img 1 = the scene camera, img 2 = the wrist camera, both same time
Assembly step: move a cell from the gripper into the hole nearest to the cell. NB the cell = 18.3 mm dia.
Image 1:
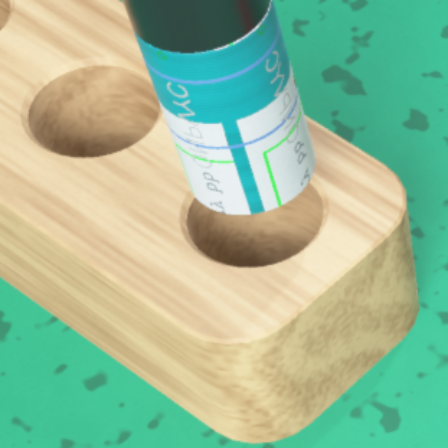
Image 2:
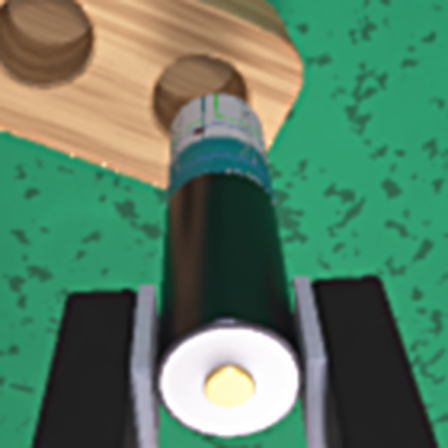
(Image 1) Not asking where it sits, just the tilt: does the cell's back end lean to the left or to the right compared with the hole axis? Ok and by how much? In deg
left, 4°
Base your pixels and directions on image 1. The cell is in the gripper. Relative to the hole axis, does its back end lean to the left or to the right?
left
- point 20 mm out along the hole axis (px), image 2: (208, 146)
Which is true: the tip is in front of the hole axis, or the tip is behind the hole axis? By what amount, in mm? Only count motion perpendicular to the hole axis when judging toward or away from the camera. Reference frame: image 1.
in front, 3 mm
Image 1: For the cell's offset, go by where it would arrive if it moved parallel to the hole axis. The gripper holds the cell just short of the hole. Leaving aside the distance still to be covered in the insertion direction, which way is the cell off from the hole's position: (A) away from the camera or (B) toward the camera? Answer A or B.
B
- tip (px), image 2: (217, 135)
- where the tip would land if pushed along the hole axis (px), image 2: (211, 110)
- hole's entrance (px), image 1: (254, 211)
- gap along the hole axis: 12 mm
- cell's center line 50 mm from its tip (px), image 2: (225, 302)
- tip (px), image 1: (252, 169)
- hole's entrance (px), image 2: (200, 101)
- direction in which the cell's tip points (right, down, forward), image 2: [-0.03, -0.38, 0.92]
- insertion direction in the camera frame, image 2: [-0.10, -0.38, 0.92]
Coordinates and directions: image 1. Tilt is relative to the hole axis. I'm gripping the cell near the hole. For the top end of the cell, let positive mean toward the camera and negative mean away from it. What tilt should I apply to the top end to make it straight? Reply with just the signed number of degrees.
2
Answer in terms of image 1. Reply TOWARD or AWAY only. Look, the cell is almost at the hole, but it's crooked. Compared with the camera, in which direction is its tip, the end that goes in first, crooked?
TOWARD
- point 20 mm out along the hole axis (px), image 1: (231, 112)
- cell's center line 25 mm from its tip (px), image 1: (208, 32)
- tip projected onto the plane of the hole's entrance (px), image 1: (264, 224)
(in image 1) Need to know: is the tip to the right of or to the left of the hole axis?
right
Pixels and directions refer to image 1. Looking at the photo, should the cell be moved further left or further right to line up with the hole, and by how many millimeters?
Further left, 1 mm
